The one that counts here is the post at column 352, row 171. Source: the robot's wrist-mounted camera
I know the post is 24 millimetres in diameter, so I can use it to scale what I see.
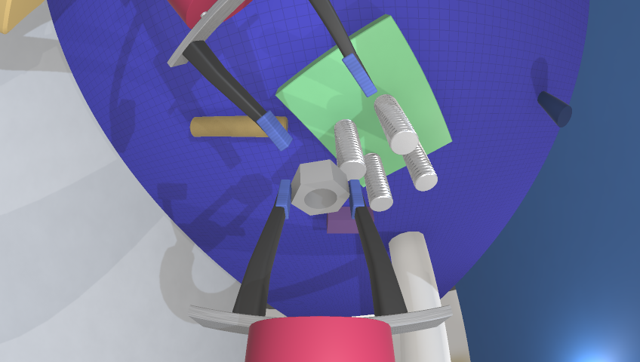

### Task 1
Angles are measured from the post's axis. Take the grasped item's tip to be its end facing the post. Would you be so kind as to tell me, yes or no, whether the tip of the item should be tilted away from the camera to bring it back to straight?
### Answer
Yes
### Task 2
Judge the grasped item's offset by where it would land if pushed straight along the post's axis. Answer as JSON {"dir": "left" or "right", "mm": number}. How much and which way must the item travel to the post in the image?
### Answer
{"dir": "right", "mm": 27.3}
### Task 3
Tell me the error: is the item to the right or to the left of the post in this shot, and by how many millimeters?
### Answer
To the left, 27.3 millimeters
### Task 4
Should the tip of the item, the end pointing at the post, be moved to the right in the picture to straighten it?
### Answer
Yes
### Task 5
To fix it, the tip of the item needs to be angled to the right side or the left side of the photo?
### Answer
It needs to be angled to the right side.
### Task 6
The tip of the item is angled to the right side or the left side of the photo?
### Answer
It is angled to the left side.
